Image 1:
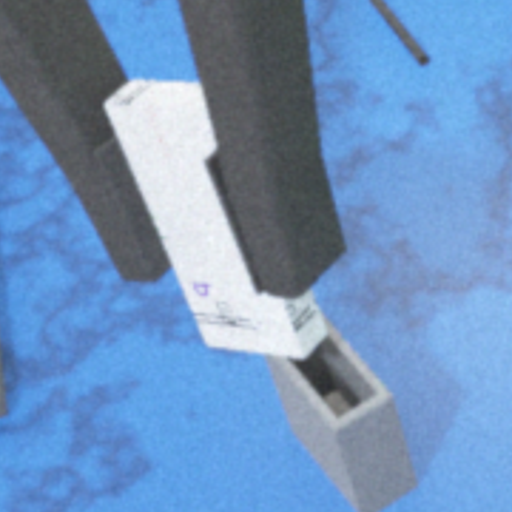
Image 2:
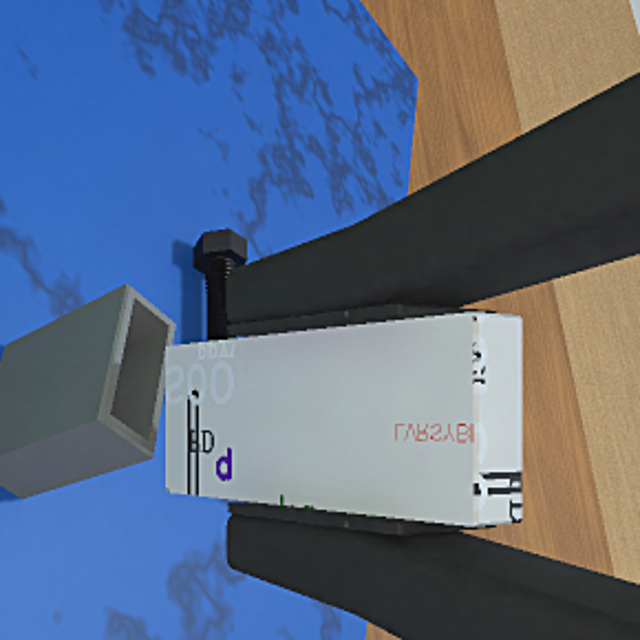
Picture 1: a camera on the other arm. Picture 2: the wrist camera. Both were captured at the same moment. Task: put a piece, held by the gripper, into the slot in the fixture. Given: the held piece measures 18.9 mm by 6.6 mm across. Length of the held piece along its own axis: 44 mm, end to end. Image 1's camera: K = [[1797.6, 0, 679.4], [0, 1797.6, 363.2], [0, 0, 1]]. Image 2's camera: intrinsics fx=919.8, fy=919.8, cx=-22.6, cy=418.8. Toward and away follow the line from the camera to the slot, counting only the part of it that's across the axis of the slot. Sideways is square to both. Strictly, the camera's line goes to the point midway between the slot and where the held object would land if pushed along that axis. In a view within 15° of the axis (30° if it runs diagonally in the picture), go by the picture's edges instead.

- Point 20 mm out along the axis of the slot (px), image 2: (266, 316)
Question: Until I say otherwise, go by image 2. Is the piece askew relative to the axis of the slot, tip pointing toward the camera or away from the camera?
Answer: Away
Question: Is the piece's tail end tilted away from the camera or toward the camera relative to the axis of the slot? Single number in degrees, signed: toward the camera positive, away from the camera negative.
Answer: +17
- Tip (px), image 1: (267, 340)
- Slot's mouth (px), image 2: (141, 367)
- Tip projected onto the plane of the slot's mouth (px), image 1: (273, 356)
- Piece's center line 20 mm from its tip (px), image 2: (299, 419)
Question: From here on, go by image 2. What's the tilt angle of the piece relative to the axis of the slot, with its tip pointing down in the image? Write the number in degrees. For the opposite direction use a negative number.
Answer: -11
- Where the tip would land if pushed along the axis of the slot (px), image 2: (159, 427)
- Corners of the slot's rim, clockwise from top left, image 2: (134, 297), (169, 326), (148, 442), (110, 414)
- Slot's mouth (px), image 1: (324, 366)
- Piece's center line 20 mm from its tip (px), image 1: (224, 232)
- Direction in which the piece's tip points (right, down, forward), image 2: [-0.45, 0.00, 0.89]
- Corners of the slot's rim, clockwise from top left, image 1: (271, 339), (311, 315), (378, 393), (337, 419)
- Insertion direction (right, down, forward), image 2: [-0.62, 0.27, 0.74]
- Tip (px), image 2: (184, 419)
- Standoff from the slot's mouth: 0.4 cm
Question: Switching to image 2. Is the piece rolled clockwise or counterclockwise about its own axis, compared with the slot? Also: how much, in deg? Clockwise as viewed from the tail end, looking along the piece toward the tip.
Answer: Counterclockwise, 29°
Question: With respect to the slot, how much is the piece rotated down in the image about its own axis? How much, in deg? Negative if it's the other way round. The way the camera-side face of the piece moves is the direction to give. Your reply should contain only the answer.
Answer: +29
